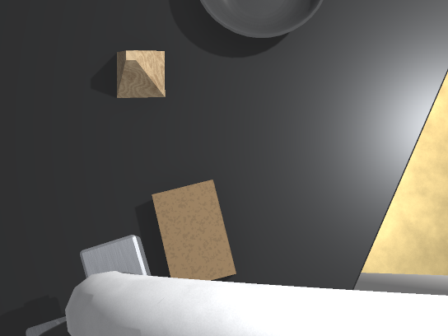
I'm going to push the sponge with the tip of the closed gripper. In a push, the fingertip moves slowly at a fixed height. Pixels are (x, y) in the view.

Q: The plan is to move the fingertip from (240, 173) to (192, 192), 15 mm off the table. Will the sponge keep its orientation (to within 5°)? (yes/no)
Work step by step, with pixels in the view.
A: In the view, it goes mostly left.
The center of mass is at (194, 234).
The push's line passes above the center of mass.
Pushing left, above the center of mass, turns it counterclockwise.
Answer: no
